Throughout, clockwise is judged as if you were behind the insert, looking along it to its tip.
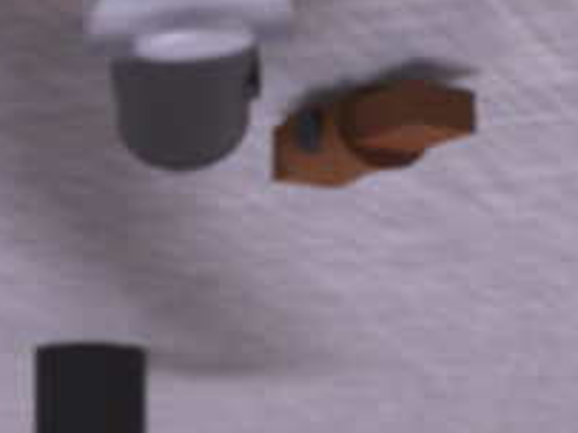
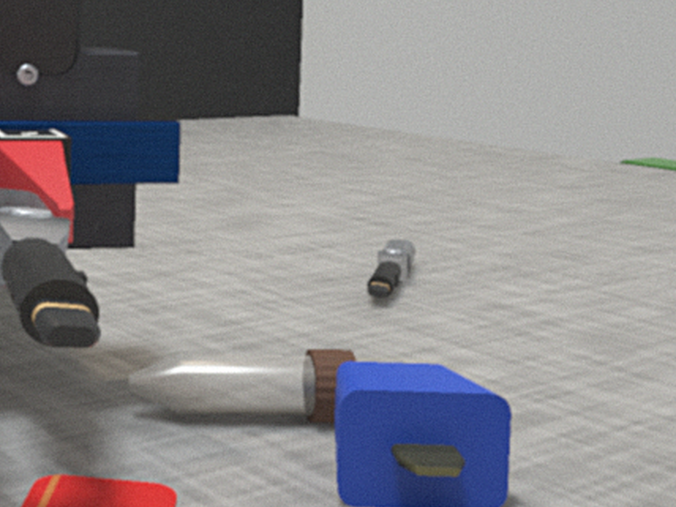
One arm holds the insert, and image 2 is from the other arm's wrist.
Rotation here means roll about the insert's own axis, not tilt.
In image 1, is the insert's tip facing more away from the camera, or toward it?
away

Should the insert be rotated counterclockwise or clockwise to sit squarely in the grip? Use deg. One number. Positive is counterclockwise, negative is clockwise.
-6

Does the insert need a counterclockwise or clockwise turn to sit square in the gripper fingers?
clockwise
